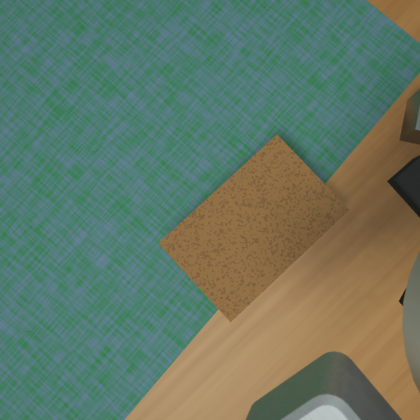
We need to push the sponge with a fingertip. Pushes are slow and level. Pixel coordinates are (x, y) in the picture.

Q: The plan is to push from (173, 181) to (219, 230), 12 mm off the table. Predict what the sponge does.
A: It slides, and turns counterclockwise by about 10° (seen from above).
